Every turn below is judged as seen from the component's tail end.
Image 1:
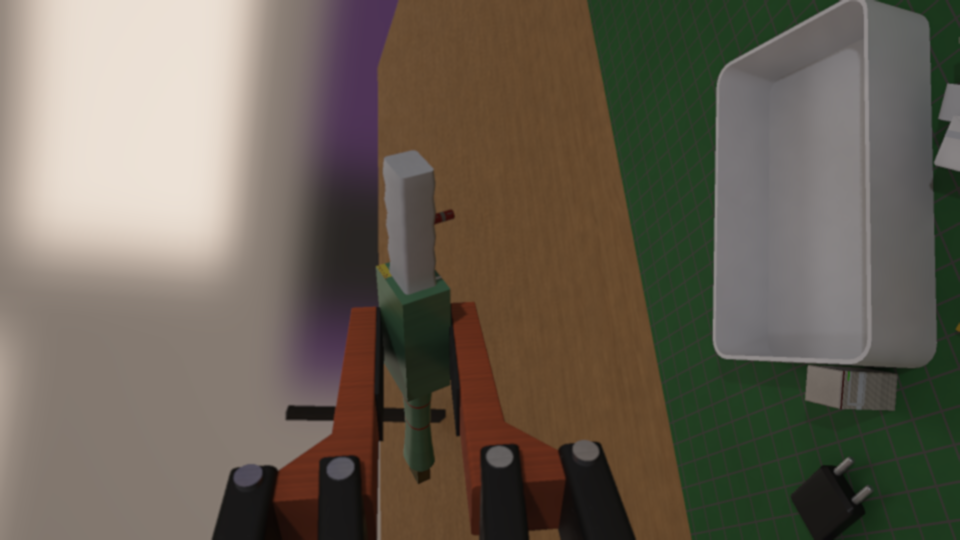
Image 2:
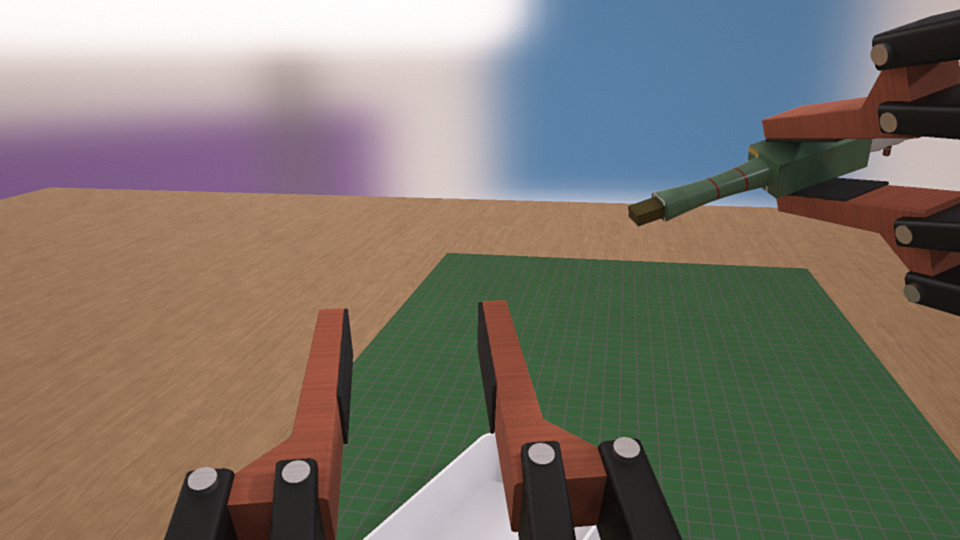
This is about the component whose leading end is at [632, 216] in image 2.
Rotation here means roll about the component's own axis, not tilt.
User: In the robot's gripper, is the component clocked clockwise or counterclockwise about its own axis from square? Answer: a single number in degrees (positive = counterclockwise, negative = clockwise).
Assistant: 23
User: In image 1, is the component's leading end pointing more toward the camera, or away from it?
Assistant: away
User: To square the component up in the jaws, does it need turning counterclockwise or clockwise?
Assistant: clockwise
